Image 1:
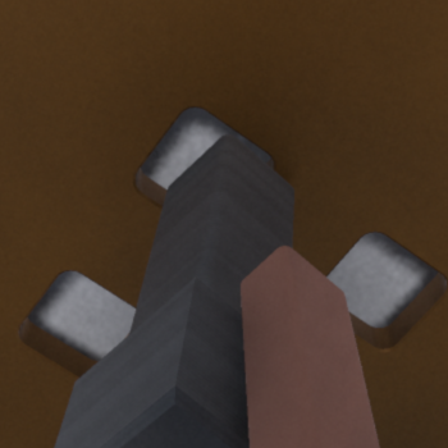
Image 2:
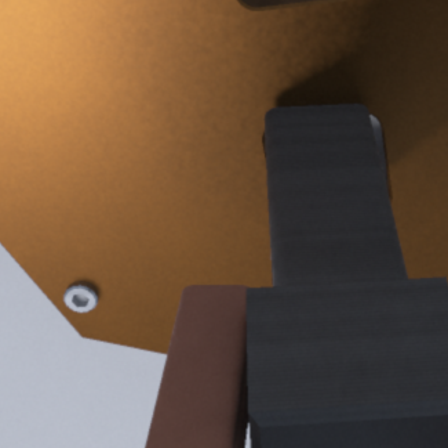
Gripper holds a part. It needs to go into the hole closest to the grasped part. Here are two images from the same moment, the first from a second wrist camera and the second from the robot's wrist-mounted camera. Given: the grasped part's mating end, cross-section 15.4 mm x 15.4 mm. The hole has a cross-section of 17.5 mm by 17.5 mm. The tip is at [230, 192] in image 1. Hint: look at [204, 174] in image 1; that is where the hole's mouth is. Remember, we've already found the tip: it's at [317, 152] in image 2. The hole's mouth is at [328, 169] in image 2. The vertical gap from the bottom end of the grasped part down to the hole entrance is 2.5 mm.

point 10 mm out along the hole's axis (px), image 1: [201, 200]
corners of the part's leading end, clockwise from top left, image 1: [162, 191], [228, 129], [299, 192], [232, 251]
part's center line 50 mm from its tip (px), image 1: [200, 393]
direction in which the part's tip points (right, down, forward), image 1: [0.09, -0.47, 0.88]
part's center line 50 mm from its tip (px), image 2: [348, 370]
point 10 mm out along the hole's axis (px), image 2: [327, 205]
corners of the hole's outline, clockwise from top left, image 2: [261, 125], [378, 112], [391, 211], [280, 224]
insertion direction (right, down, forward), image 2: [-0.01, -0.48, 0.88]
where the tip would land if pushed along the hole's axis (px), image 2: [318, 144]
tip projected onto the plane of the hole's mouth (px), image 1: [230, 186]
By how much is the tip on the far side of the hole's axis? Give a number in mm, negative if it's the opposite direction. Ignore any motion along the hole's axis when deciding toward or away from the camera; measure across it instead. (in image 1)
1.7
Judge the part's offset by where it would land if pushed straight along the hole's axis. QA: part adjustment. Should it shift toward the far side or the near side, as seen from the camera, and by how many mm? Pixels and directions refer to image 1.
Near side, 1.7 mm
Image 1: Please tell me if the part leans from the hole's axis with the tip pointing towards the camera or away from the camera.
towards
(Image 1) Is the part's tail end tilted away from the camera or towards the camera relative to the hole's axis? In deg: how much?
away, 4 deg
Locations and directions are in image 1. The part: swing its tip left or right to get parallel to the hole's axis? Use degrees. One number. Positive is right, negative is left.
-3
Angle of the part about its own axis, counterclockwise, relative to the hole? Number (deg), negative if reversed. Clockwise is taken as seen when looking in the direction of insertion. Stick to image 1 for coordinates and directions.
-7
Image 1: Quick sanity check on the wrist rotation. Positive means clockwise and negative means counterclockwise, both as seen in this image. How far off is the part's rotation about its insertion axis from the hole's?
7°
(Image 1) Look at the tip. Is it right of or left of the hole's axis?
right
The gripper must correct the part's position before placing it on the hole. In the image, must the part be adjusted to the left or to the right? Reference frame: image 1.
To the left
